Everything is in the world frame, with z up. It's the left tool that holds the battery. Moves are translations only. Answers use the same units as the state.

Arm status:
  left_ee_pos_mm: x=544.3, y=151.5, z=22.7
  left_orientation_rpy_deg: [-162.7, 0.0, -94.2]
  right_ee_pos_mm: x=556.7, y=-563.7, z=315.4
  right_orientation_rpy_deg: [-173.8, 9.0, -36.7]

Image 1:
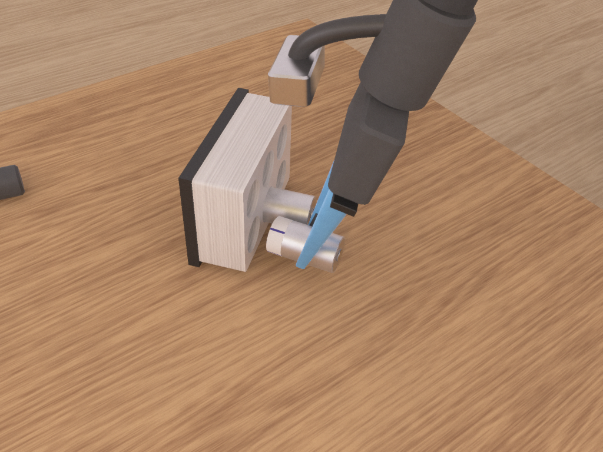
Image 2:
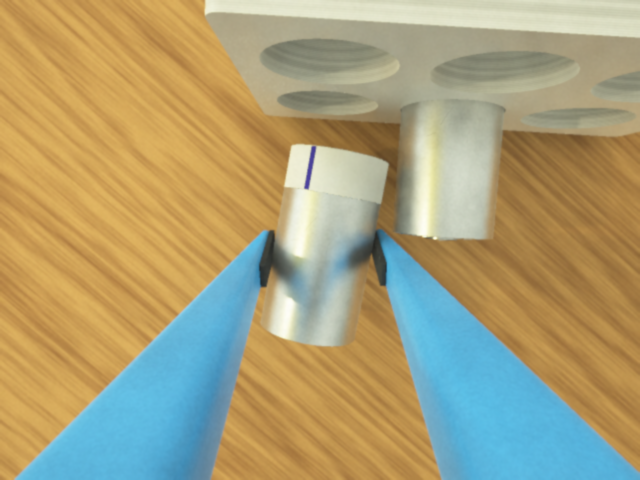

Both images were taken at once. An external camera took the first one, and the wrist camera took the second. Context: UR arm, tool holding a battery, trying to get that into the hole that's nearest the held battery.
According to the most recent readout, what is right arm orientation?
[-173.8, 9.0, -36.7]

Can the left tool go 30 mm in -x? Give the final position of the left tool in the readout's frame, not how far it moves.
x=514.3, y=151.5, z=22.7
